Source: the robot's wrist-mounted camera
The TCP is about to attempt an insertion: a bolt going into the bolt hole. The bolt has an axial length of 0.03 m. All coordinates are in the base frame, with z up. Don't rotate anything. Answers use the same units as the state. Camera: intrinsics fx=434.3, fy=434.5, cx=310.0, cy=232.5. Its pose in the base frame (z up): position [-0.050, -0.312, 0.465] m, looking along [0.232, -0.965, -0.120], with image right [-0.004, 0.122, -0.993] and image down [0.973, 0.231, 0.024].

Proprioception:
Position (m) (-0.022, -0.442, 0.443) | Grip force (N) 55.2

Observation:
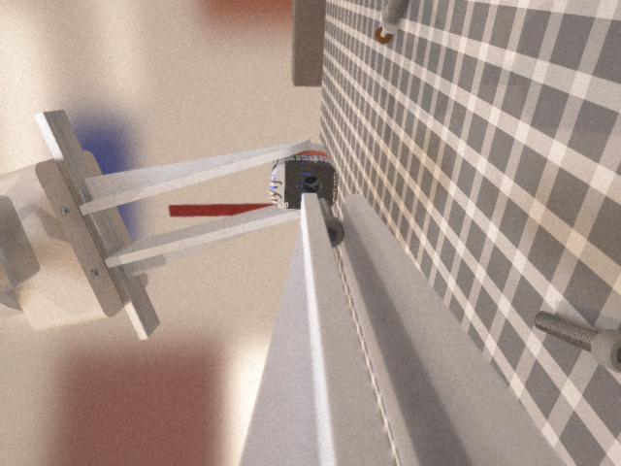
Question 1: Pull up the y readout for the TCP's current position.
-0.442
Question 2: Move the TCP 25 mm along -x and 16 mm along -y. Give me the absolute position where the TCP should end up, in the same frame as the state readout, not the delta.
(-0.047, -0.458, 0.443)
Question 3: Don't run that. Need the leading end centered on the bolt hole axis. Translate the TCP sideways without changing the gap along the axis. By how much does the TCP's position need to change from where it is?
(0.000, 0.000, 0.002)
